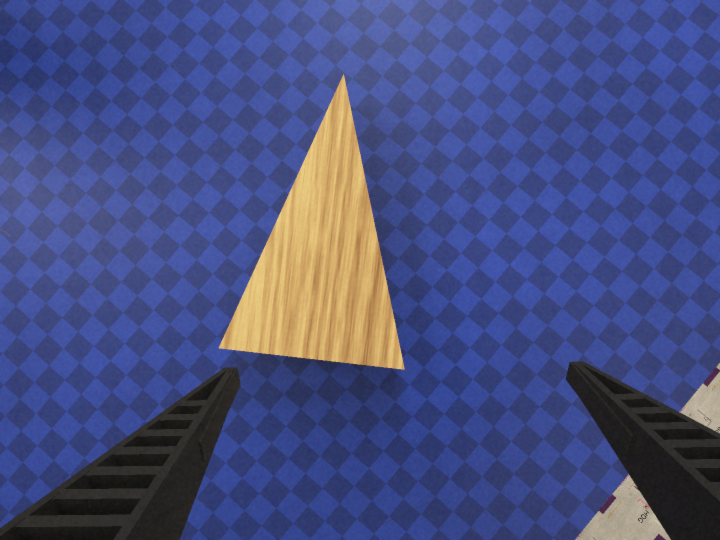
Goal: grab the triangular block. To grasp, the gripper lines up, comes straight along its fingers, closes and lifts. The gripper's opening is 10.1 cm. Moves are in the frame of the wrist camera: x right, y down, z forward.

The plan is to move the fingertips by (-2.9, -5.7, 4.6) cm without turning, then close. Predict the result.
It's held firmly, and lifts cleanly.

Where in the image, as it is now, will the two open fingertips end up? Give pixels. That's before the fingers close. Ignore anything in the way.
(207, 214) and (440, 209)

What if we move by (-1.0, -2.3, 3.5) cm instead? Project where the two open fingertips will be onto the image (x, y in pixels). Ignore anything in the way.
(242, 294) and (493, 289)

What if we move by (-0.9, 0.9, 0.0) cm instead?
(210, 404) and (538, 399)
